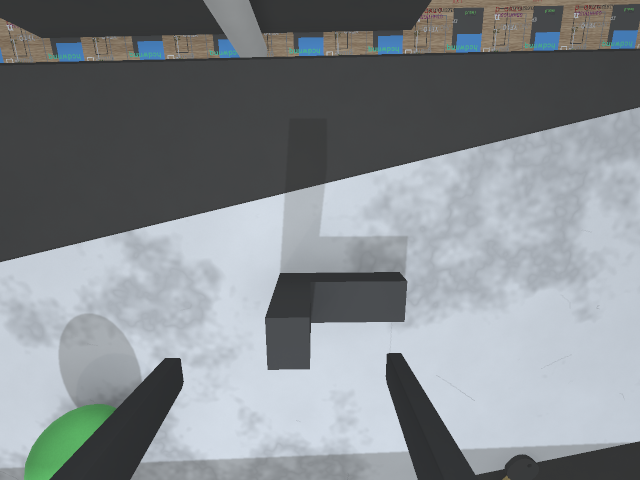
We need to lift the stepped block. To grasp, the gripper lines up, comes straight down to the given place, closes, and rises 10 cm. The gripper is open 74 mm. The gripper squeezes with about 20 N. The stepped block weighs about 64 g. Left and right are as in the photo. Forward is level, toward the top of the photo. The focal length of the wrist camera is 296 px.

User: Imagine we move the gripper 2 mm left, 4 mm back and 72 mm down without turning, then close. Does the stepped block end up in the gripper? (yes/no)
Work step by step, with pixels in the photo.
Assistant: Open fingertips: [231, 297] and [354, 295]
Their height above the table: 29 mm
Way in: clear.
The fingers overlap it by 36 mm from their tips.
Width at the pads: 21 mm
Once gripped, the pads press on it head-on.
Weight: about 64 g
Center of mass: [322, 305], 22 mm horizontally from the middle of where it's gripped
The pads can hold that.
Answer: yes

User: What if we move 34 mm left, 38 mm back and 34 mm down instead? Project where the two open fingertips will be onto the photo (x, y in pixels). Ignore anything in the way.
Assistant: [151, 393] and [299, 390]

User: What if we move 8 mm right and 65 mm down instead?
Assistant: [245, 296] and [373, 293]

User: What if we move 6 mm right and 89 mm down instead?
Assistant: [250, 281] and [362, 279]

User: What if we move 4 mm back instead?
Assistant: [183, 379] and [385, 374]

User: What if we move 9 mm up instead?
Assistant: [170, 387] and [392, 382]

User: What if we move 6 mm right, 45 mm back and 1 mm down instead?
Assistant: [209, 466] and [394, 461]

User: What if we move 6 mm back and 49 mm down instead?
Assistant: [223, 320] and [363, 317]
